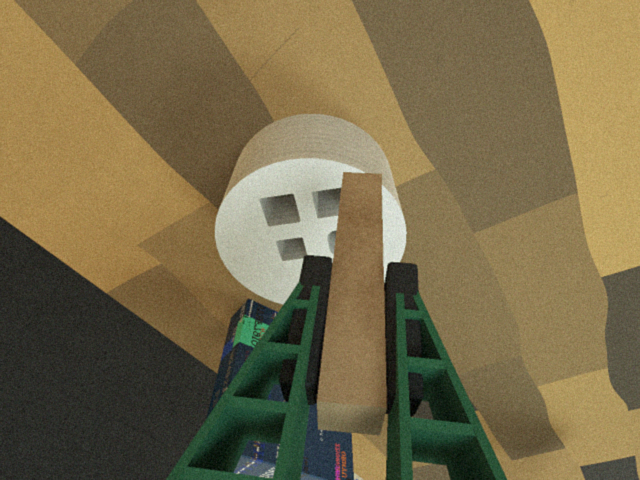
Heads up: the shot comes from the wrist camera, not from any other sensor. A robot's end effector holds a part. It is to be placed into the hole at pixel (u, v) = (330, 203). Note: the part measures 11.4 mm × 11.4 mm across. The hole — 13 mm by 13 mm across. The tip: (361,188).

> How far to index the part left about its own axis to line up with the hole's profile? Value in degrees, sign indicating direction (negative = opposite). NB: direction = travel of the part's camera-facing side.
10
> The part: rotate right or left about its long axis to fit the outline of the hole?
left
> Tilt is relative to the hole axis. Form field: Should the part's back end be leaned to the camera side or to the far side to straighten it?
The back end should be leaned 3° to the camera side.
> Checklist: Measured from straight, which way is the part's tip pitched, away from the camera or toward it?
The tip is pitched 3° toward the camera.
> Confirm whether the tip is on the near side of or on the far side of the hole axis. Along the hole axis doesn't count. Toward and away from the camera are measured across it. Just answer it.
near side
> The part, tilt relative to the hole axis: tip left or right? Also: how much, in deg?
right, 6 degrees
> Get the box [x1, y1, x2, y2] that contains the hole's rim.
[311, 187, 348, 218]
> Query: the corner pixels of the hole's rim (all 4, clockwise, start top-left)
(311,191), (344,187), (348,214), (317,218)
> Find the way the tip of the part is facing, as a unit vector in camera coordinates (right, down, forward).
[0.10, -0.67, 0.73]
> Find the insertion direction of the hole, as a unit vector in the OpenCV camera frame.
[0.00, -0.63, 0.78]
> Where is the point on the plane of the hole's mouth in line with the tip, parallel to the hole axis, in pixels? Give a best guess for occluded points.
(355,148)
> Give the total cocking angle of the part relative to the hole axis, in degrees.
7 degrees
